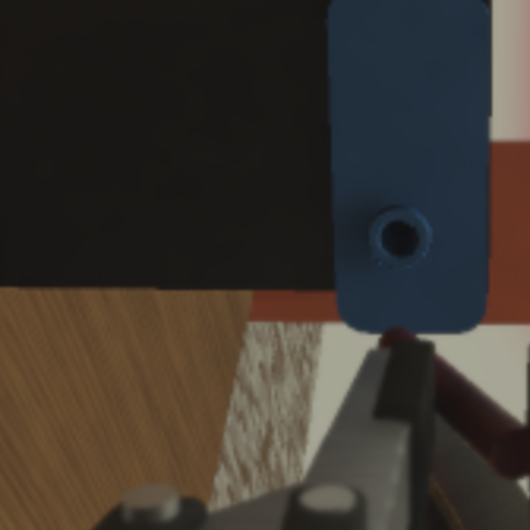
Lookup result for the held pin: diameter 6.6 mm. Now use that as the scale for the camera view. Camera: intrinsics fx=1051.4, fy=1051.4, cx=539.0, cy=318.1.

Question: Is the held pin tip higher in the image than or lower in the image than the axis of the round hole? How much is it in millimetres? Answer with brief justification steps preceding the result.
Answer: Leading end at (396, 345), round hole at (398, 239)
Gap along the axis ≈ 45.5 mm
Pushed straight in, it lands at (415, 274)
Its miss has a component of 36.0 px toward the bottom of the picture
Scale that way ≈ 4.88 px/mm
Offset = 36.0 / 4.88 = 7.4 mm
So: lower, 7.4 mm

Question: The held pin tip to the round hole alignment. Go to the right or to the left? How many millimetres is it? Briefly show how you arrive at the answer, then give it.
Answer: Leading end at (396, 345), round hole at (398, 239)
Gap along the axis ≈ 45.5 mm
Pushed straight in, it lands at (415, 274)
Its miss has a component of 15.8 px to the right
Scale that way ≈ 5.03 px/mm
Offset = 15.8 / 5.03 = 3.1 mm
So: left, 3.1 mm

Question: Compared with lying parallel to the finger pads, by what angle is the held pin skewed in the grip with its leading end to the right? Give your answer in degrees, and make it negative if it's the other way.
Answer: -21

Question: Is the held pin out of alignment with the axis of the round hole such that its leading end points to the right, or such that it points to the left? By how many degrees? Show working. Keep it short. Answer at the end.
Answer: Leading end at (396, 345)
30 mm back along its center line: (460, 404)
If it were straight, that would be at (377, 417)
The difference has a component of 82.9 px to the right
At about 7.54 px/mm, that's 82.9 / 7.54 = 11.0 mm
Its tail end leans asin(11.0 / 30) = 22° that way, so its leading end points to the left
So: left, 22°

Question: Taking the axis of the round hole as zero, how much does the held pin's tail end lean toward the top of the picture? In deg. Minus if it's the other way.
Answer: 1
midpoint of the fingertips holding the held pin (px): (481, 394)
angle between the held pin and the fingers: 22°
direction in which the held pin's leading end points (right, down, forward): [-0.41, -0.24, 0.88]
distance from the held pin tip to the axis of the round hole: 8.0 mm
